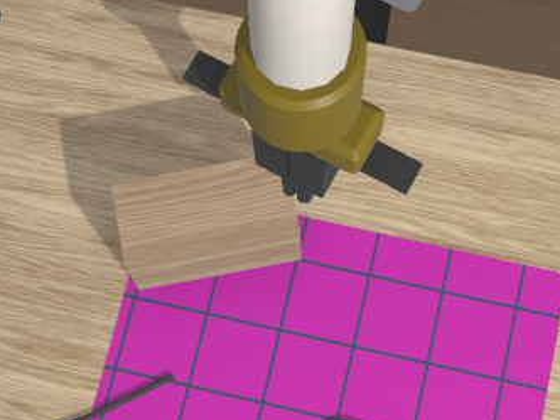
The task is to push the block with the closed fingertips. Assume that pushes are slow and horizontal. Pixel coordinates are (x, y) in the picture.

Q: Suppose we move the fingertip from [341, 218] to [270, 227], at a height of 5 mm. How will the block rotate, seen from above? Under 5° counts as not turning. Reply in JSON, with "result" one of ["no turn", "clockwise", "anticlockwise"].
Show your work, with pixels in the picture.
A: In the picture, it goes mostly left.
The center of mass is at [209, 223]. Projected to the push's height, it's at [212, 234].
The push's line passes through the center of mass.
Pushing left, through the center of mass, slides it with almost no turn.
Answer: {"result": "no turn"}
